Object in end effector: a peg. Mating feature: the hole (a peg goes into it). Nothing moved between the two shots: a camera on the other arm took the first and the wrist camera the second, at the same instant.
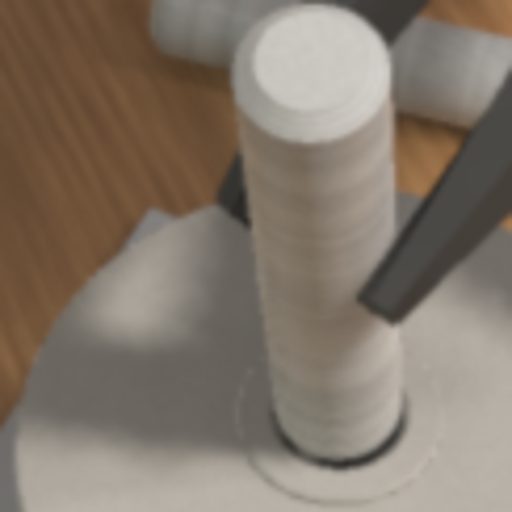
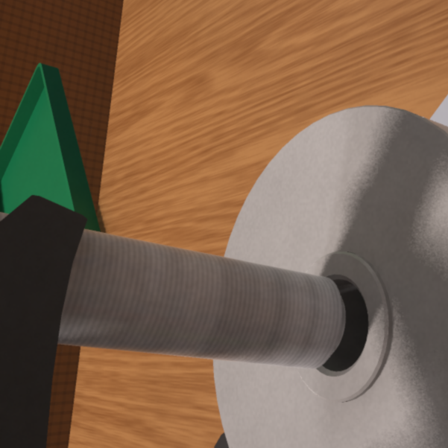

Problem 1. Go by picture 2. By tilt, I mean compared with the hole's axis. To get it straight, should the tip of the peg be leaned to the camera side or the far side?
Lean it 10° to the far side.

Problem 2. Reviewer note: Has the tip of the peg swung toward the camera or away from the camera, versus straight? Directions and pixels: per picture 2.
The tip has swung 10° toward the camera.

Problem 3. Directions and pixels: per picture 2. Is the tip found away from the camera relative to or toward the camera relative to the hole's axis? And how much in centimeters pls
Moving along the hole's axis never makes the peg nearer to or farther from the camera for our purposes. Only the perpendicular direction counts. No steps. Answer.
away, 0.01 cm

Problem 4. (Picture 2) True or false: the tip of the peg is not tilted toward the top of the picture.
True

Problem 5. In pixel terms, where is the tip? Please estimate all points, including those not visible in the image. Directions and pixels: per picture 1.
(338, 406)

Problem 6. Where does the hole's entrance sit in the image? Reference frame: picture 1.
(339, 411)

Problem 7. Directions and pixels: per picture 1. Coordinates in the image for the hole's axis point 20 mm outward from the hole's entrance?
(340, 305)

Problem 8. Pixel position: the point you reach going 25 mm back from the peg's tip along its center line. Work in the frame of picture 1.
(331, 313)

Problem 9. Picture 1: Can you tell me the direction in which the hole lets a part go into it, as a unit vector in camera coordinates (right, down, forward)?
[0.00, 0.65, 0.76]

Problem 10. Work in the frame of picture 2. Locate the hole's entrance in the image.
(333, 324)

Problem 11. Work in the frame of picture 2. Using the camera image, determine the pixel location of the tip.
(327, 323)

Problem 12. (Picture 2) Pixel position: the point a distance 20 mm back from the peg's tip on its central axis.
(207, 305)

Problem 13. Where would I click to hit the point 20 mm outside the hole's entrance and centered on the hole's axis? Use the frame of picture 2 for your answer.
(224, 323)

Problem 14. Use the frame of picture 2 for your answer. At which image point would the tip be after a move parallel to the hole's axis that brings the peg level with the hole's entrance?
(333, 323)

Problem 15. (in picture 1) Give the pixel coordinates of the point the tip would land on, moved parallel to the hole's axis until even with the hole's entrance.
(338, 412)
